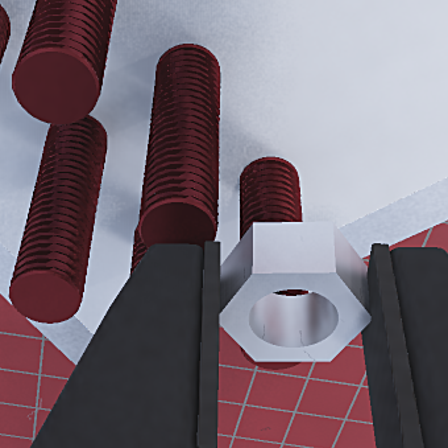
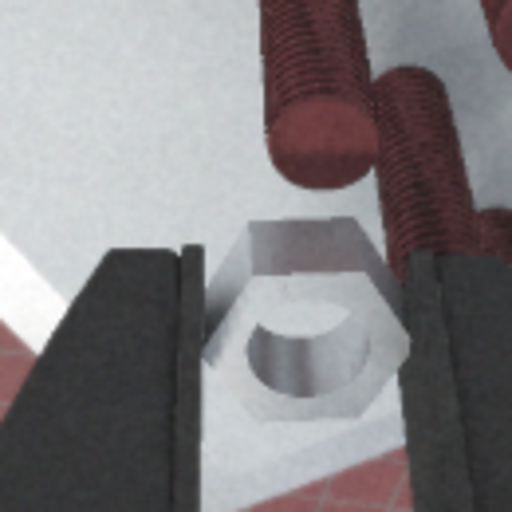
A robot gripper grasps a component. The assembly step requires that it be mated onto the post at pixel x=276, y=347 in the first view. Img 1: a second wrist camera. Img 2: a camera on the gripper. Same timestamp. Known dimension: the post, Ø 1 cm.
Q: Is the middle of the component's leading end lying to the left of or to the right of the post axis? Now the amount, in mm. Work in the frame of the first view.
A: Right, 2.6 mm

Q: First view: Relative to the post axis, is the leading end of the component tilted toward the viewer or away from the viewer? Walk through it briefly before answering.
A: Leading end at (292, 267)
10 mm back along its center line: (293, 329)
If it were straight, that would be at (295, 323)
The difference has a component of 5.5 px away from the viewer
At about 6.08 px/mm, that's 5.5 / 6.08 = 0.9 mm
Its back end leans asin(0.9 / 10) = 5° that way, so its leading end points toward the viewer
=> Toward

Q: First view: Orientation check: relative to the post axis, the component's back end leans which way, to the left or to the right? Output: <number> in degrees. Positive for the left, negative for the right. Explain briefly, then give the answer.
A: Leading end at (292, 267)
10 mm back along its center line: (293, 329)
If it were straight, that would be at (295, 323)
The difference has a component of 2.5 px to the left
At about 8.65 px/mm, that's 2.5 / 8.65 = 0.3 mm
Its back end leans asin(0.3 / 10) = 2° that way, so its leading end points to the right
=> 2

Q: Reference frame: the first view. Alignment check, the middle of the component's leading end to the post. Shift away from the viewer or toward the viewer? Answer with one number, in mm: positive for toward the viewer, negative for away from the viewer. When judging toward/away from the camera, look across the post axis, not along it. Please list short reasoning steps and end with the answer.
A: The first view: leading end at (292, 267), post at (276, 347)
The second view: leading end at (301, 291), post at (324, 147)
Let g be the gap along the axis, d the offset away from the first view's camera, and s the offset to the right in the first view
s ≈ 2.6 mm
In the first view it looks -9.8 mm out along the axis: 0.72 g + 0.7 d - 0.01 s = -9.8
In the second view it looks 12.6 mm out along the axis: 0.58 g - 0.81 d - 0.04 s = 12.6
Solving: g = 1.0 mm, d = -15.0 mm
=> -15.0

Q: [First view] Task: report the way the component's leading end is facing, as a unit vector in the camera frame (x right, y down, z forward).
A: [0.09, -0.76, 0.65]

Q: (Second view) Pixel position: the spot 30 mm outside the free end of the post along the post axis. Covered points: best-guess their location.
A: (349, 409)

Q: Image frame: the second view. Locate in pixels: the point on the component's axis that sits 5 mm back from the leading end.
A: (305, 325)

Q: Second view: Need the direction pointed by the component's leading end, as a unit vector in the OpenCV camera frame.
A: [0.06, -0.63, 0.78]

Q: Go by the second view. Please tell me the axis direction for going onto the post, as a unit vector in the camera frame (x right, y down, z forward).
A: [0.08, -0.70, 0.71]

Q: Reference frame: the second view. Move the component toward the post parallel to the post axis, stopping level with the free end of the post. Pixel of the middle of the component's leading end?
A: (301, 284)

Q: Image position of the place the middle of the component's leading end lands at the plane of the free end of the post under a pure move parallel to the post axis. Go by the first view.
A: (291, 262)
